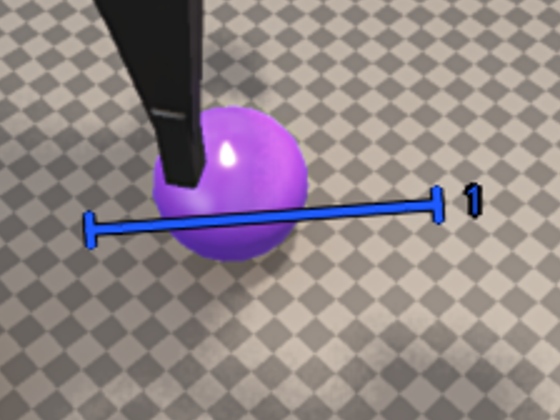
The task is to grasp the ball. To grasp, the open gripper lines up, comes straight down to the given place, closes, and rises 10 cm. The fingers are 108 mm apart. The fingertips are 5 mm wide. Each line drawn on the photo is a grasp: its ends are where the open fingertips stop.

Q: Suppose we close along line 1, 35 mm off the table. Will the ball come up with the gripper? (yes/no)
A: no
